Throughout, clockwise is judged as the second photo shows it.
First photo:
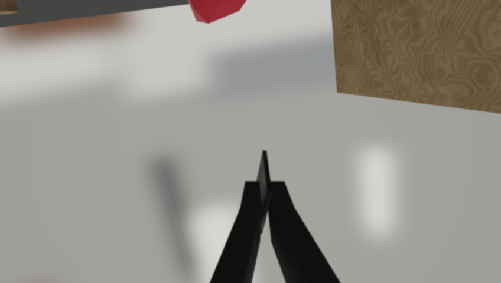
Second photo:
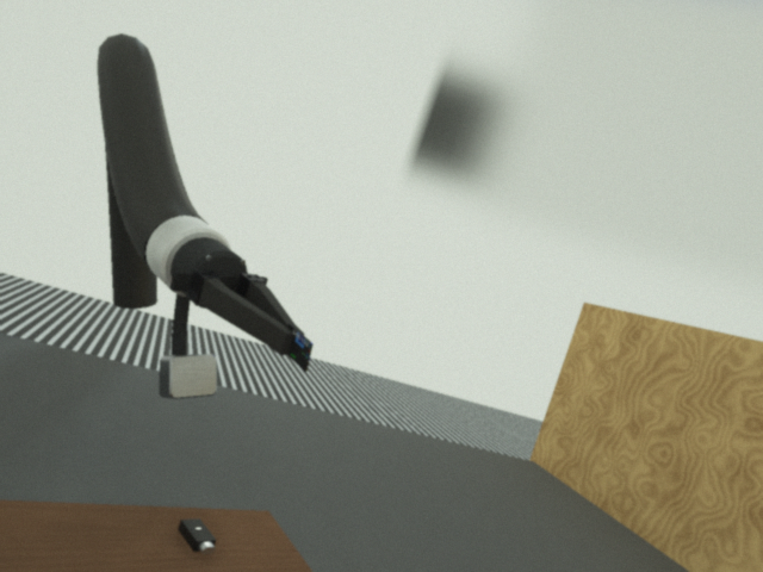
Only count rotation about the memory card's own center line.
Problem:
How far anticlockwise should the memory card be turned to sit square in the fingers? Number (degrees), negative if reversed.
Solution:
-8
